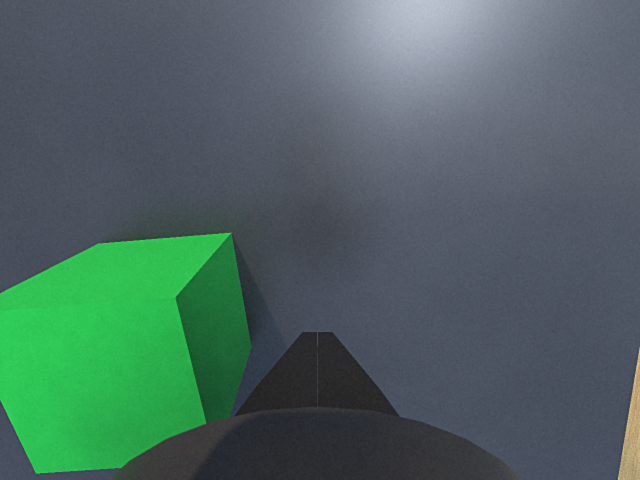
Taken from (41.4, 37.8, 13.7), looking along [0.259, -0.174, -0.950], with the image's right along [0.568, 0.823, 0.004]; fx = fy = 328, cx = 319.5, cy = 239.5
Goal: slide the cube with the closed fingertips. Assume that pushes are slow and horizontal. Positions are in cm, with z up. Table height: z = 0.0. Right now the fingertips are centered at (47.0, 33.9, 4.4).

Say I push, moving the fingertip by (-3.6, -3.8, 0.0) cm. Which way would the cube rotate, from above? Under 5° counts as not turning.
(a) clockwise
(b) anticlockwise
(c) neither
b

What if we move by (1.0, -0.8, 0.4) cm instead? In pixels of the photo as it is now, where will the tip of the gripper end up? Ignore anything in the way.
(315, 385)
